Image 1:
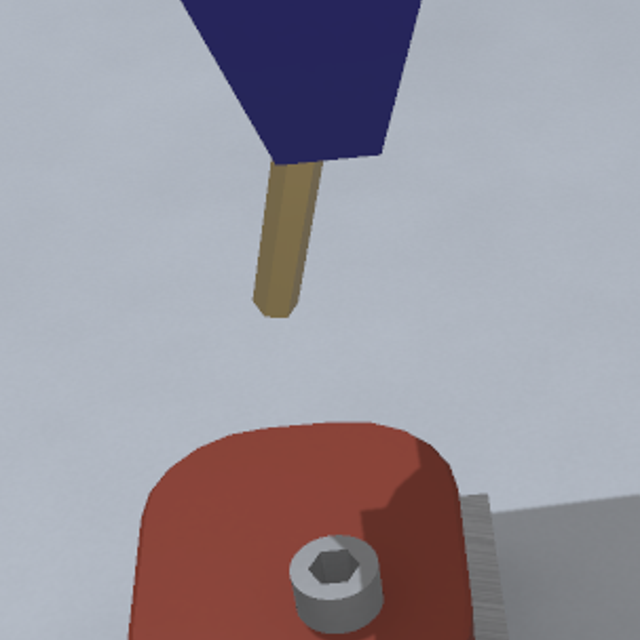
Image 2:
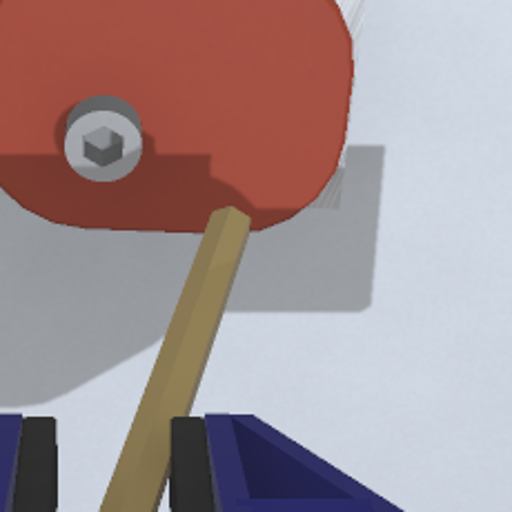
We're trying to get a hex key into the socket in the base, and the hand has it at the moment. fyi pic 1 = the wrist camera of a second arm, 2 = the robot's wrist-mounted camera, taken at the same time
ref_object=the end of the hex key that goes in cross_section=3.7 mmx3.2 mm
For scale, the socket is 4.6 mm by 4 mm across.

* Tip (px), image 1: [275, 303]
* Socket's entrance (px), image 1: [334, 566]
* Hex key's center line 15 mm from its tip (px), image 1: [294, 177]
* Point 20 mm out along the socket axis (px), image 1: [303, 390]
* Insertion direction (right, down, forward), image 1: [0.03, 0.70, 0.71]
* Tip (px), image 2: [231, 221]
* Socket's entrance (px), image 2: [103, 146]
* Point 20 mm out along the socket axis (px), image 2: [101, 236]
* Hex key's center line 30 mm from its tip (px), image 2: [132, 501]
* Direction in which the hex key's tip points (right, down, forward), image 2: [0.29, -0.55, 0.78]
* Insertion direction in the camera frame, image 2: [0.00, -0.37, 0.93]
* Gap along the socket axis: 20.6 mm
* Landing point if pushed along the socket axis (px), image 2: [213, 130]
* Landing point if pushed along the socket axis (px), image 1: [307, 484]
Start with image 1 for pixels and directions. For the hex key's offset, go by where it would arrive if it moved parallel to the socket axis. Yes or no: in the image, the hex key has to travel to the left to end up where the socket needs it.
No
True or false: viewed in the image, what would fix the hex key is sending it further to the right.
True
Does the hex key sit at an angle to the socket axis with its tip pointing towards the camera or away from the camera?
Away
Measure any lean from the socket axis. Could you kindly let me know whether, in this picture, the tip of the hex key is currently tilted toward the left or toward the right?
The tip is tilted toward the left.
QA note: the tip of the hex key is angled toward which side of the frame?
Left
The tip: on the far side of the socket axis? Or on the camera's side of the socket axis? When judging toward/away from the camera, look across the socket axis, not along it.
Far side
